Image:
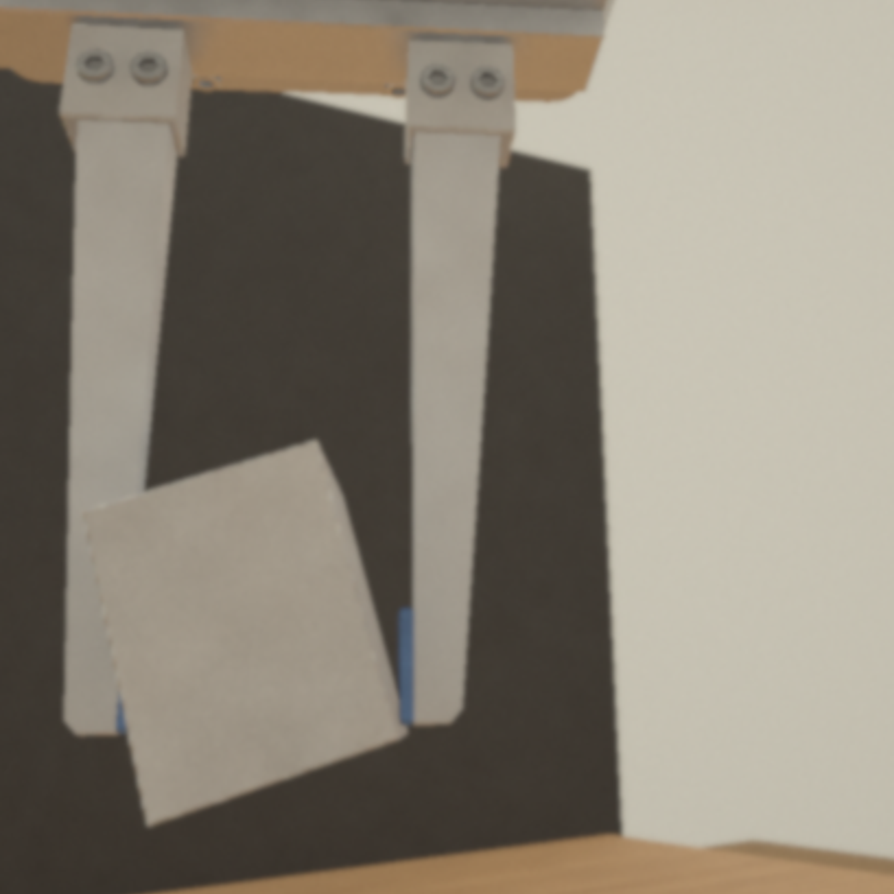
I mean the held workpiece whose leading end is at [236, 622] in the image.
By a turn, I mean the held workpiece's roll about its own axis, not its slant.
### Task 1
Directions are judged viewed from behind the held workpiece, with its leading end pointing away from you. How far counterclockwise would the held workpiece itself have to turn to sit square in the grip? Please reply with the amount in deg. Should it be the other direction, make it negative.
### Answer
17
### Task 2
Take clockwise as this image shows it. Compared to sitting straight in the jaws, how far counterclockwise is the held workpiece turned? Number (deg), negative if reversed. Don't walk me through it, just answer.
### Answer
17
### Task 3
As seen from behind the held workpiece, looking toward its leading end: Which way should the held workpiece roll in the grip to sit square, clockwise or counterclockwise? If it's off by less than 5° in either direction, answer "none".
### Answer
Counterclockwise
